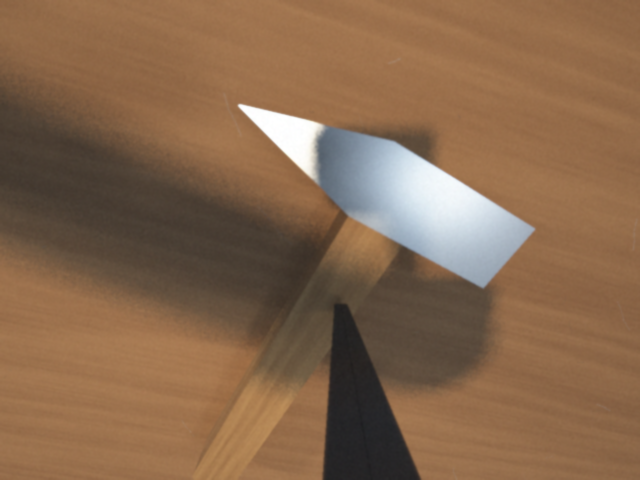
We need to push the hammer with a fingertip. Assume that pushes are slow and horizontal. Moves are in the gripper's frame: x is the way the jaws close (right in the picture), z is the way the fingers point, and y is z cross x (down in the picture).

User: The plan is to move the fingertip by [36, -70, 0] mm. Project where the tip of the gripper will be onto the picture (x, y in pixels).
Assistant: [438, 155]

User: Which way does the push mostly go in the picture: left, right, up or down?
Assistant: up

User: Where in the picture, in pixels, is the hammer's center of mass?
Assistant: [385, 220]

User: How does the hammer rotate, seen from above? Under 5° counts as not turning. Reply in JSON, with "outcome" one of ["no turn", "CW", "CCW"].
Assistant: {"outcome": "no turn"}

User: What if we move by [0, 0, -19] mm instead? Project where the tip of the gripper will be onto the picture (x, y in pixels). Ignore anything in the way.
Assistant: [344, 337]
